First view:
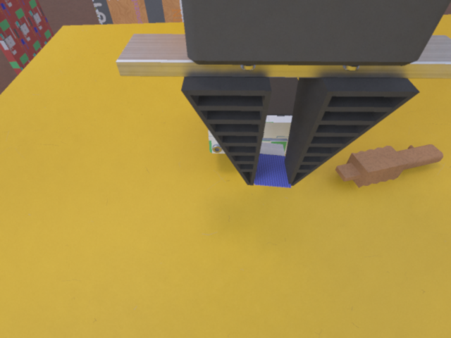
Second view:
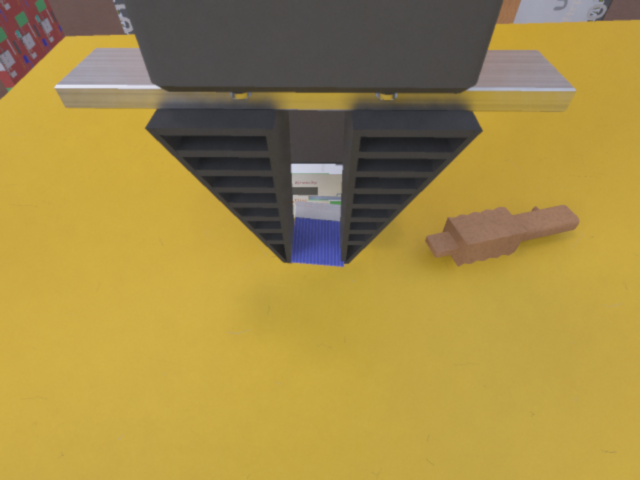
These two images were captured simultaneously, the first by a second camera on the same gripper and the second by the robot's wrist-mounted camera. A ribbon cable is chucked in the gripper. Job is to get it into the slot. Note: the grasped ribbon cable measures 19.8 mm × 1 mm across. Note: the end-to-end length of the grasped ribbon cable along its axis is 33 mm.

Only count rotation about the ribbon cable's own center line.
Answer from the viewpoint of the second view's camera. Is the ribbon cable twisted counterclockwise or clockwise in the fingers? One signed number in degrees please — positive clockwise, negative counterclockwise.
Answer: +7
